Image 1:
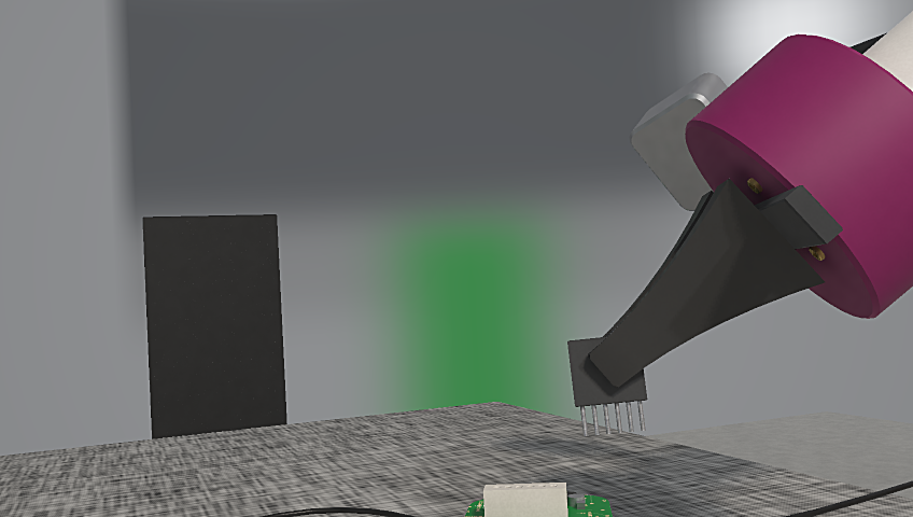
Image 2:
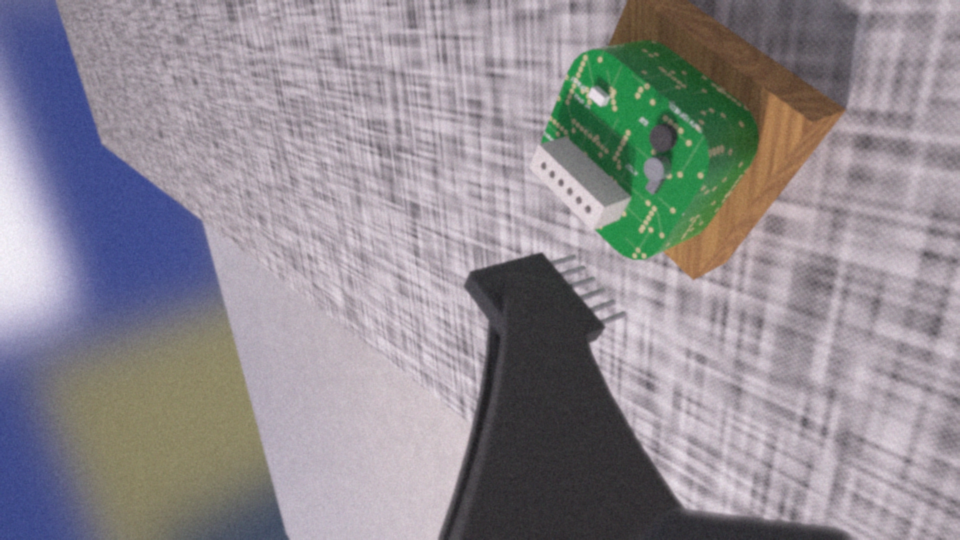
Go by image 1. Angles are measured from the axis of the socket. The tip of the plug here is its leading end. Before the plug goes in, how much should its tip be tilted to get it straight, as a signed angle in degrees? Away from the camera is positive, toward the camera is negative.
+5.2°

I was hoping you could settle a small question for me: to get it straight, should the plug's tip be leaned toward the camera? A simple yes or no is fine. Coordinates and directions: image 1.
No

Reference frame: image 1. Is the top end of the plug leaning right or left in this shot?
Left.

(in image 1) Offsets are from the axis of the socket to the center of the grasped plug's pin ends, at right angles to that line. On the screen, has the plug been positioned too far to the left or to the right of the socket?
It has been positioned too far to the right.

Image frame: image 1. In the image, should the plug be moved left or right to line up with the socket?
Left
